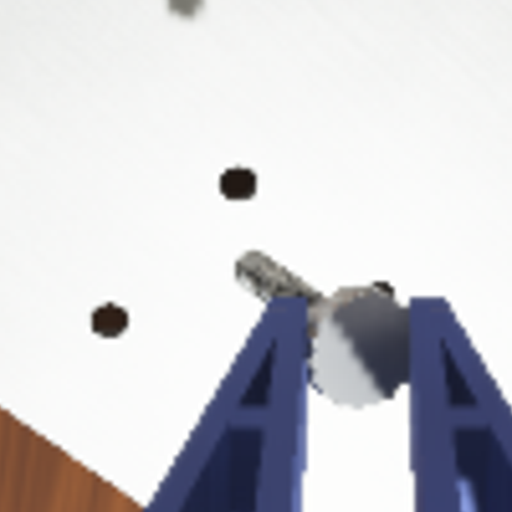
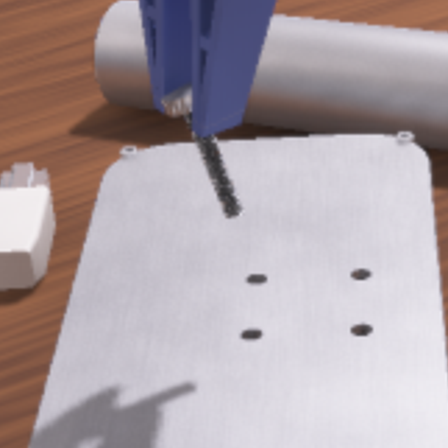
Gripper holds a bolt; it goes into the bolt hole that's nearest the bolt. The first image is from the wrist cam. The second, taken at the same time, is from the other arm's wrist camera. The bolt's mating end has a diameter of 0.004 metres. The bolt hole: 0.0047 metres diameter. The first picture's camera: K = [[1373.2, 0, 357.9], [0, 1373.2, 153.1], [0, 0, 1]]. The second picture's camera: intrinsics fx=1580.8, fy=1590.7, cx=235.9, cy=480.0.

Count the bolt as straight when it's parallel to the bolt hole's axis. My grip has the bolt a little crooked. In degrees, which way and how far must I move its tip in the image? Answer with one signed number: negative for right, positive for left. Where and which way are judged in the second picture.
16°

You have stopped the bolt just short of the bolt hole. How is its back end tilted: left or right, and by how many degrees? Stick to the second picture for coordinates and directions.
Left, 16°

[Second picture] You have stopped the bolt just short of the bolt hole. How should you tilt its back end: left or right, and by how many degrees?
Right, 16°

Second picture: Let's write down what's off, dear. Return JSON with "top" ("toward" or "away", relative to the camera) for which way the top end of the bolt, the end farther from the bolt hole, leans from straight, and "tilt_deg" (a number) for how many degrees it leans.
{"top": "away", "tilt_deg": 9}

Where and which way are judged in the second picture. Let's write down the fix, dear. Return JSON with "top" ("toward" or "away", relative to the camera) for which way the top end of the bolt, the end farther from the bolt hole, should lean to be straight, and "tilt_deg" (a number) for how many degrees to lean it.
{"top": "toward", "tilt_deg": 9}

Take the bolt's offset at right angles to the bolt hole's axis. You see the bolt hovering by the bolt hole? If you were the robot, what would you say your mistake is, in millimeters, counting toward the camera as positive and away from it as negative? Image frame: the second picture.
+1.8 mm

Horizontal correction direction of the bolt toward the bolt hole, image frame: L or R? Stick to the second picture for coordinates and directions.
R

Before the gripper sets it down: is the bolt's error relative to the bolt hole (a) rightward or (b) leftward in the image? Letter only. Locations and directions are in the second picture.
b

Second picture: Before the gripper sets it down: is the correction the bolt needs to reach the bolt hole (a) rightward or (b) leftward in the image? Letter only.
a
